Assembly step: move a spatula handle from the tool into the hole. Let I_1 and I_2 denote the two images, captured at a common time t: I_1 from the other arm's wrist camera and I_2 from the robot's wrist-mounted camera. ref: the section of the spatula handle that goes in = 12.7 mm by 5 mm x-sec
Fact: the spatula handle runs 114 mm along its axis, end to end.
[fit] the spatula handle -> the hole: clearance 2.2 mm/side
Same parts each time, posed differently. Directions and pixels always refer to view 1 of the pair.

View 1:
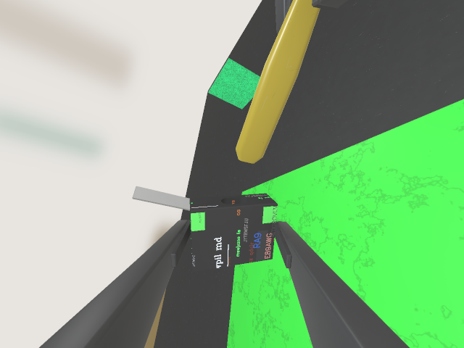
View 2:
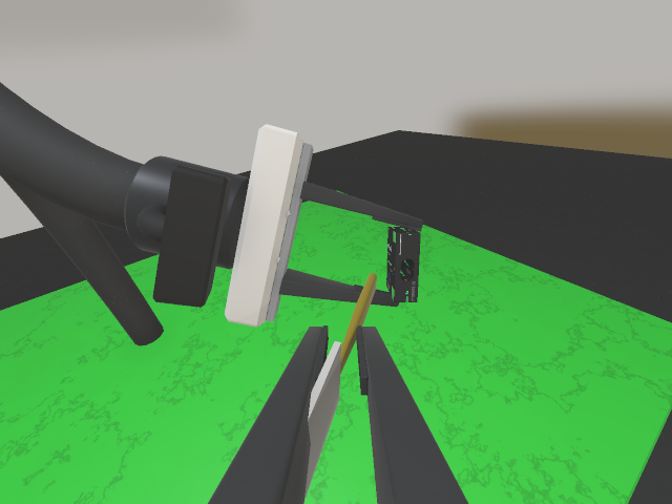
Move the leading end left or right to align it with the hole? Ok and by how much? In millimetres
Left, 5.0 mm

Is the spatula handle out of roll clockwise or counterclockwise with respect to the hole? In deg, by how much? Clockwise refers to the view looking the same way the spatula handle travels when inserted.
Clockwise, 4 degrees

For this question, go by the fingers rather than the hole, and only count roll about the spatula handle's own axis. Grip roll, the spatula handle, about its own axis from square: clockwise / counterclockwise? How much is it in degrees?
Clockwise, 2 degrees

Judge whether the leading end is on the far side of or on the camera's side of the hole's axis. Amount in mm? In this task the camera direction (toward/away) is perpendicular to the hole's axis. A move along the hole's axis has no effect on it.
Camera's side, 26.8 mm
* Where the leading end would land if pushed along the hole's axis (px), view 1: (243, 223)

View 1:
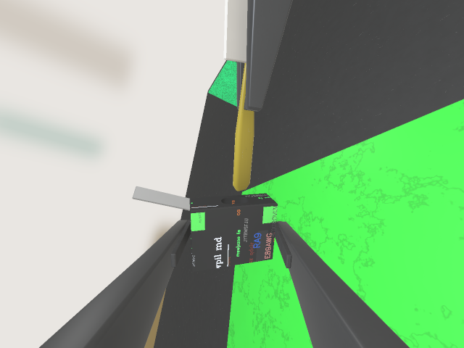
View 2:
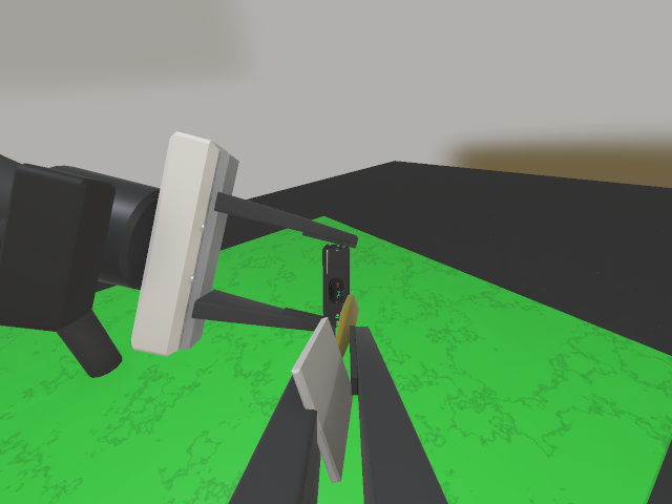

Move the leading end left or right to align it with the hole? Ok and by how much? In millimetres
Left, 3.6 mm

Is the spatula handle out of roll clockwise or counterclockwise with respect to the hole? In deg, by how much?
Counterclockwise, 19 degrees

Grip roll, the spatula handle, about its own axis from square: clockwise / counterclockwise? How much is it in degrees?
Counterclockwise, 19 degrees

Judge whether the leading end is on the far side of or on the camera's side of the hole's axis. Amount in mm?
Far side, 12.3 mm
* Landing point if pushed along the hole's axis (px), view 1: (240, 193)

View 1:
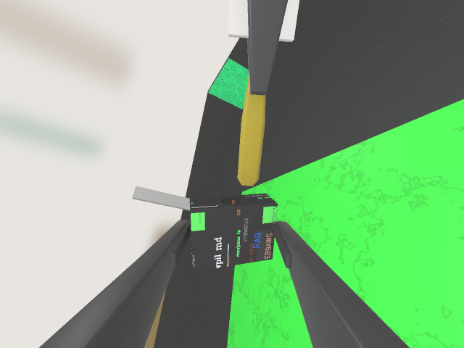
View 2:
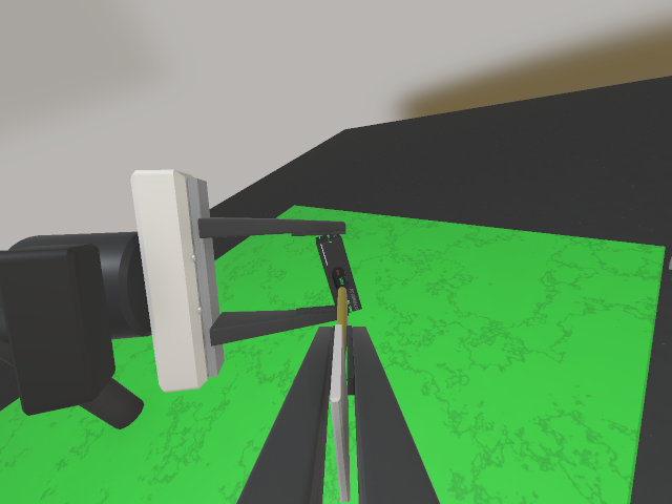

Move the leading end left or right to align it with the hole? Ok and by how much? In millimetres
Left, 7.1 mm

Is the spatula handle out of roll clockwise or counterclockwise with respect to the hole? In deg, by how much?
Clockwise, 11 degrees

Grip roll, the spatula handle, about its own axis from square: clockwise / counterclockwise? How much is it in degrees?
Counterclockwise, 4 degrees

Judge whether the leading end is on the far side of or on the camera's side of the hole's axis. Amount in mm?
Far side, 0.7 mm
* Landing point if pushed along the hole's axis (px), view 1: (246, 200)

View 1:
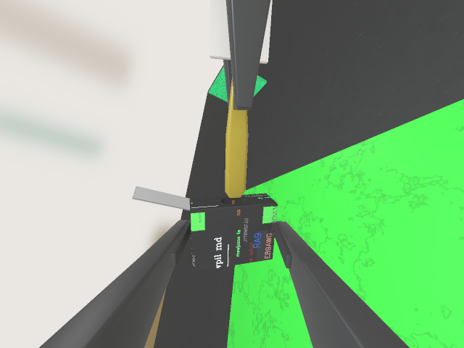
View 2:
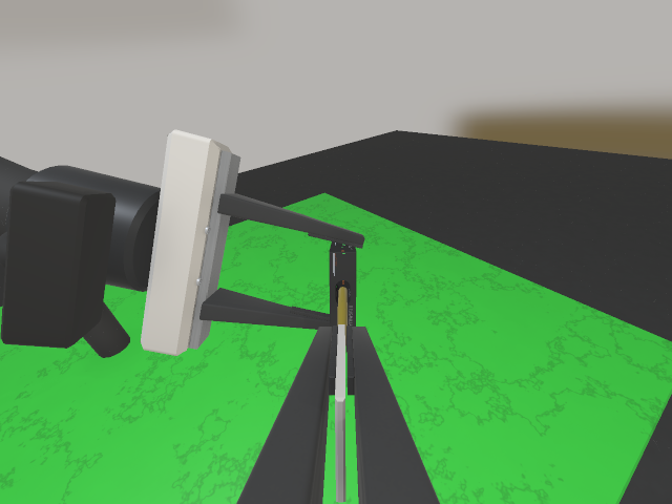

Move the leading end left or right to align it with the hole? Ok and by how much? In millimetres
0.0 mm

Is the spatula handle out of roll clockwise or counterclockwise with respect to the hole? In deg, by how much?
0 degrees

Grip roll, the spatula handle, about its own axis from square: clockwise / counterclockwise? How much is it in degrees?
0 degrees

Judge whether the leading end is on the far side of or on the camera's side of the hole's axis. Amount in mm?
0.0 mm
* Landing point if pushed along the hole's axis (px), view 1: (235, 200)

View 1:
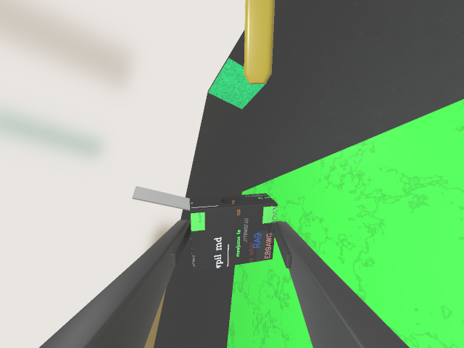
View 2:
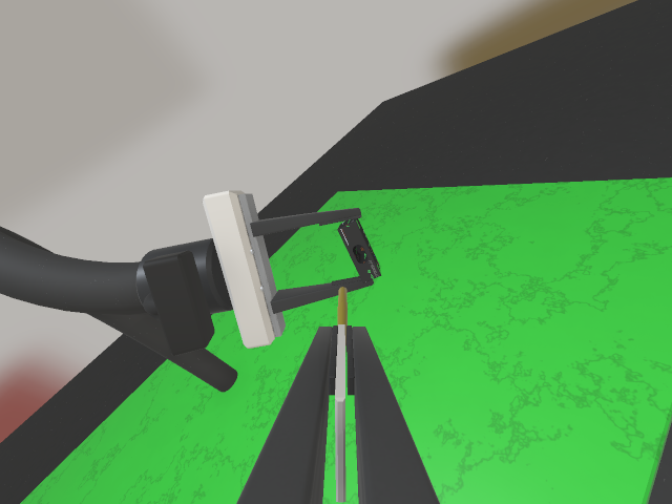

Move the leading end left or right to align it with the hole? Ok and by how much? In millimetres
Left, 9.1 mm

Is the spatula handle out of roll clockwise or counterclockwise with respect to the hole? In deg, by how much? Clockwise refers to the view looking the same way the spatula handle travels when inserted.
Clockwise, 25 degrees

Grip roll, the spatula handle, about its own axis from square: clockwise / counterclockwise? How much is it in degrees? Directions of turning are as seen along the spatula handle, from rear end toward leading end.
0 degrees

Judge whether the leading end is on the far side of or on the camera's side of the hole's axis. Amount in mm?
Camera's side, 11.8 mm
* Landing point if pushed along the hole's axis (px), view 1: (250, 209)

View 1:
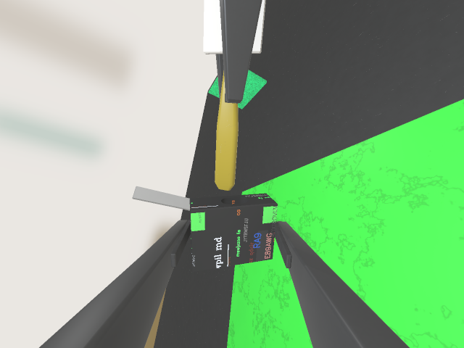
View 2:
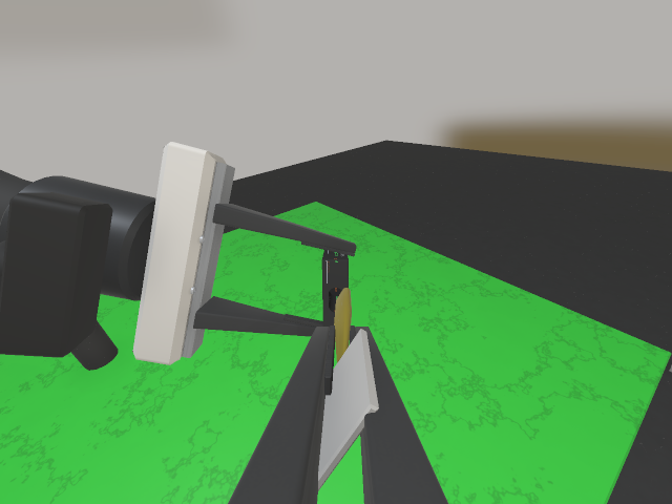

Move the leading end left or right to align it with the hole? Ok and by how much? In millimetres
Right, 6.7 mm

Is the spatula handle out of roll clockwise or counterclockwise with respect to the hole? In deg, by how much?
Clockwise, 32 degrees

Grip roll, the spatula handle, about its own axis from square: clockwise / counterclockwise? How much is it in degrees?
Clockwise, 32 degrees

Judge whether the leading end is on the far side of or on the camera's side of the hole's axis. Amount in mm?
Far side, 3.3 mm
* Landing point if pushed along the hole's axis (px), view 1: (224, 198)
